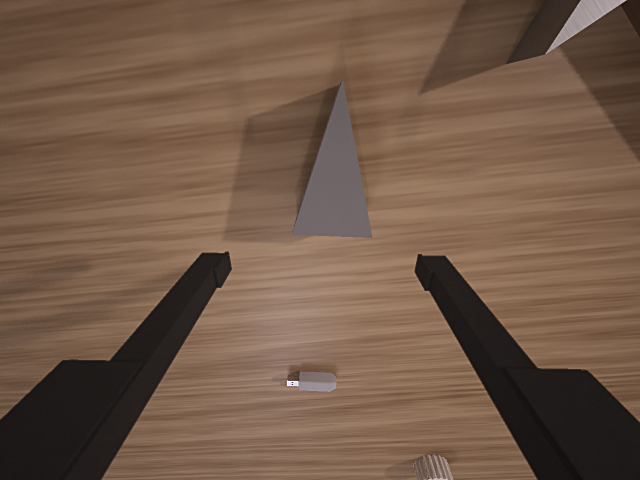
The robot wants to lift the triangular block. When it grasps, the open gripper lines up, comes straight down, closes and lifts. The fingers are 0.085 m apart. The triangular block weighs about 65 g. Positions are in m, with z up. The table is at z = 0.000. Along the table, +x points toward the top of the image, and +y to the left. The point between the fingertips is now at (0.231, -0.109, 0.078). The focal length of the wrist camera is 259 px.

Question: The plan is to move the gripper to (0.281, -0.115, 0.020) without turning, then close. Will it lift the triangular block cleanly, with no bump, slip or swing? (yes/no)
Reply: yes
